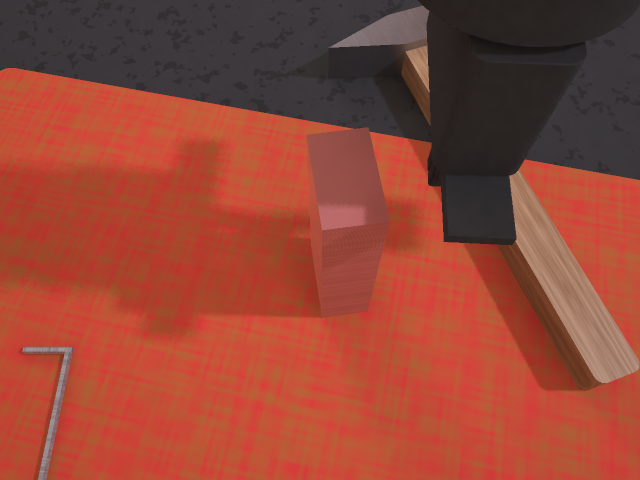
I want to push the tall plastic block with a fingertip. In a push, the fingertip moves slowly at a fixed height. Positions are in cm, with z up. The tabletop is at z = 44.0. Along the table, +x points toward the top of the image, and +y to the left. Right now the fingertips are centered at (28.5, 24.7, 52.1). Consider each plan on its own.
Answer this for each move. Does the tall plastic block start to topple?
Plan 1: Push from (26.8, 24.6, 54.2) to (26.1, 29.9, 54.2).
Yes
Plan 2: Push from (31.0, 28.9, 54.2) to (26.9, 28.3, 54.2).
Yes
